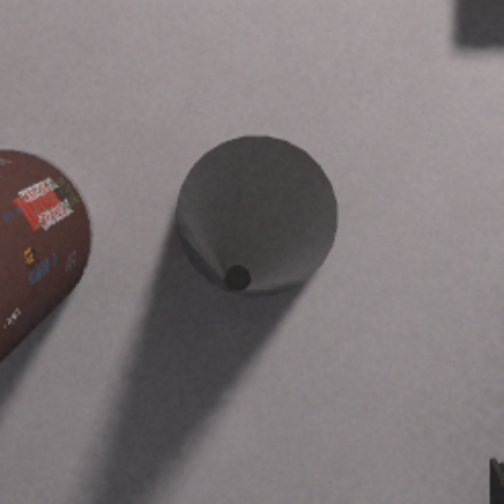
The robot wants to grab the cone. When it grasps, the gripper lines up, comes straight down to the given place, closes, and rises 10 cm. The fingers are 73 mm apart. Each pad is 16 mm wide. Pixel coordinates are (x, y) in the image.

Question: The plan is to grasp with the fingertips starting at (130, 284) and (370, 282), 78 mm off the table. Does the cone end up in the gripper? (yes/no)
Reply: yes
